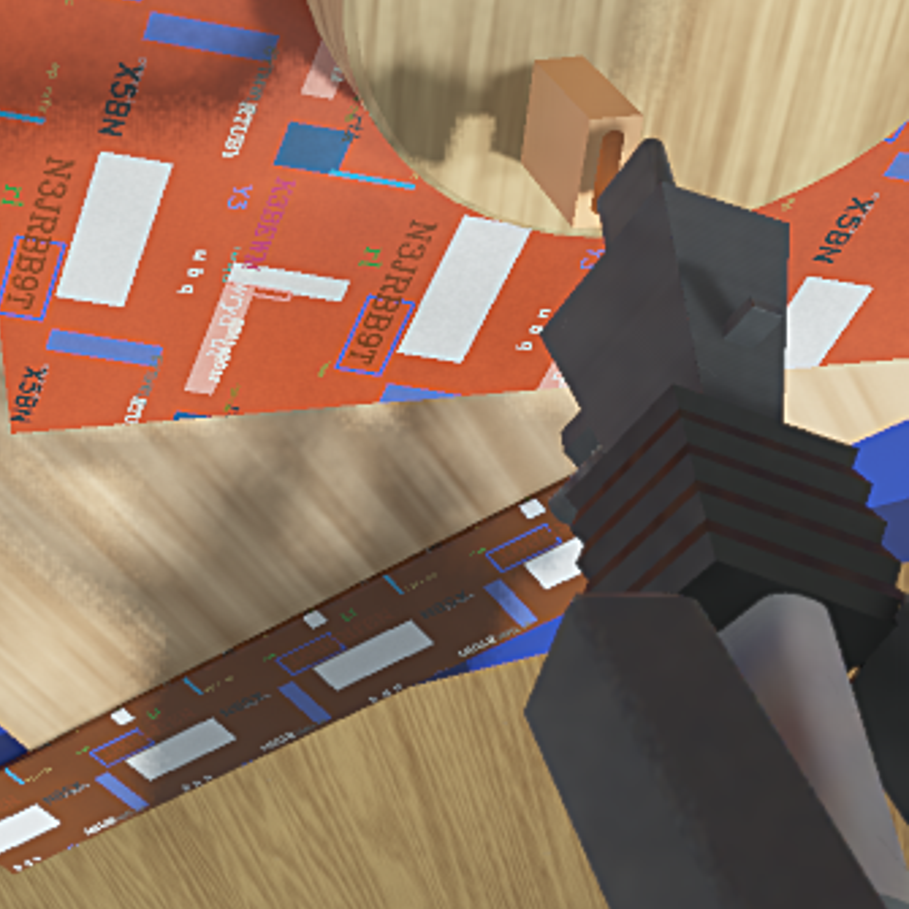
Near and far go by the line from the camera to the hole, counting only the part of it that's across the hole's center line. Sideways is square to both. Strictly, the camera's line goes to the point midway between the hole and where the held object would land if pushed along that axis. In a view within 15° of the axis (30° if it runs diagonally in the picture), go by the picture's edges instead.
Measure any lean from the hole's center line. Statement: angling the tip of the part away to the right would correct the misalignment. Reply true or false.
false
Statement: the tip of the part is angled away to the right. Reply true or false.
true
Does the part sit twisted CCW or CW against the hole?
It sits twisted 19° CW.
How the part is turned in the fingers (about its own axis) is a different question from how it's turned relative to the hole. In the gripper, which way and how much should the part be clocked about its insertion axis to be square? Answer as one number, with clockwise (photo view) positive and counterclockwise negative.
-11°
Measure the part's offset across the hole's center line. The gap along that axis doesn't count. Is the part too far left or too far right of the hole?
right
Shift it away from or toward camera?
Away
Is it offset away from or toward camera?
Toward
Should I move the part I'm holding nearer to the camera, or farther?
I should move it farther.
